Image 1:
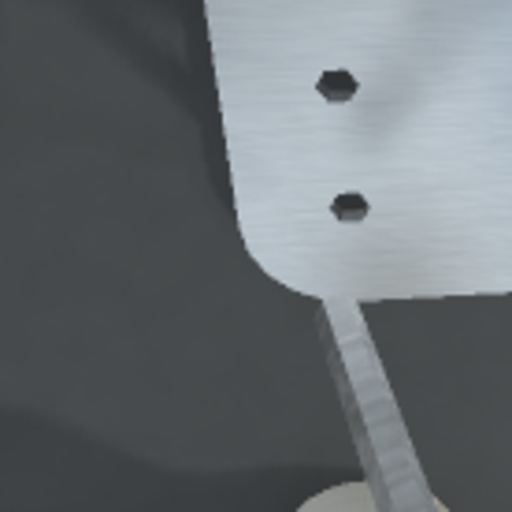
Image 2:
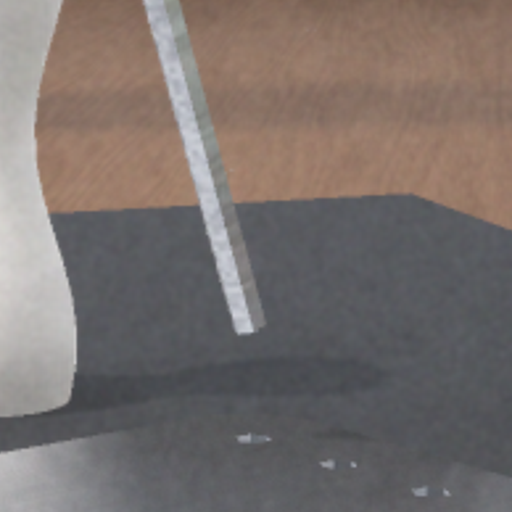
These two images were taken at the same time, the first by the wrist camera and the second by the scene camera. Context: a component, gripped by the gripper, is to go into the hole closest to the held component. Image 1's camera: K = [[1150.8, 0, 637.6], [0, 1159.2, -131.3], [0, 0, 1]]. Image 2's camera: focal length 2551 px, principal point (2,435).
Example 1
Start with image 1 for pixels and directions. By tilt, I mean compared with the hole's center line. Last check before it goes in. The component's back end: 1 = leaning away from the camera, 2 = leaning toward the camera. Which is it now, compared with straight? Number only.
2
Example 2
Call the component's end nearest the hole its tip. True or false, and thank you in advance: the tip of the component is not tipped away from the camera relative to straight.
False
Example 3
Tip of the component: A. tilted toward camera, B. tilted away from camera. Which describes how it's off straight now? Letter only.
B
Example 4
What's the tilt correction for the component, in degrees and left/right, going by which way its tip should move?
20° right
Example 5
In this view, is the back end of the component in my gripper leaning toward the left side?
No
